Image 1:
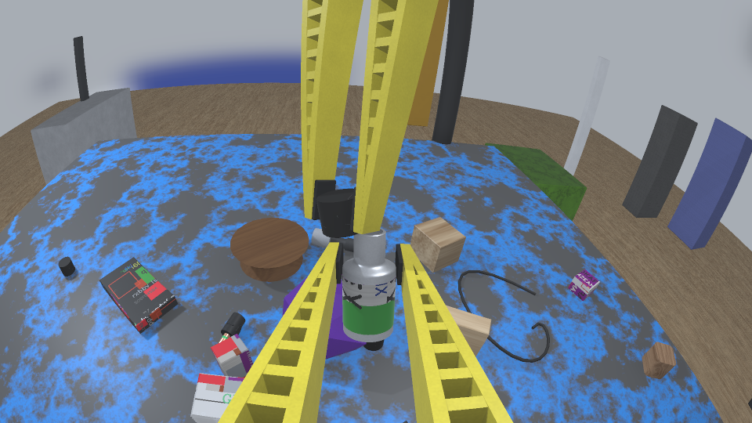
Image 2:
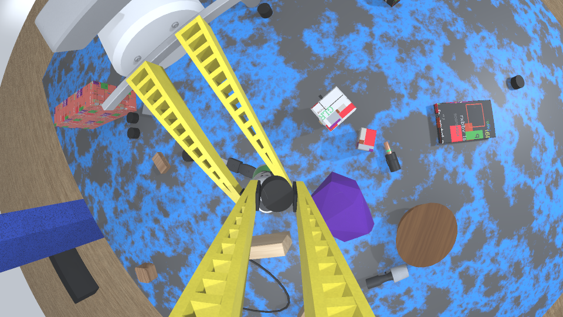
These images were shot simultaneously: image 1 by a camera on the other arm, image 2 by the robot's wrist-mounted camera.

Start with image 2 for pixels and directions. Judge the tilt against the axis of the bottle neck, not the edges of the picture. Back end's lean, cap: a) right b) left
a

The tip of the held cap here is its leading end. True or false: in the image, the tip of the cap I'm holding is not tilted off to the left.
False

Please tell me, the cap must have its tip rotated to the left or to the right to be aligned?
To the right.

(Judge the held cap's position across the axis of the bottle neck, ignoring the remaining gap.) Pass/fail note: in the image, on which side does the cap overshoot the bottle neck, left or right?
Right

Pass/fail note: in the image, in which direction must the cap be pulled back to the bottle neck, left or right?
Left

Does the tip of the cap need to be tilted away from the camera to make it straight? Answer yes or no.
no

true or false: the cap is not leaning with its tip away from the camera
false

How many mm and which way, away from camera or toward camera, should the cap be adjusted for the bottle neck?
10 mm away from the camera.

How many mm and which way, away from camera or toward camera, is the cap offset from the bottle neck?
10 mm toward the camera.

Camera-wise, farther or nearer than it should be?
Nearer
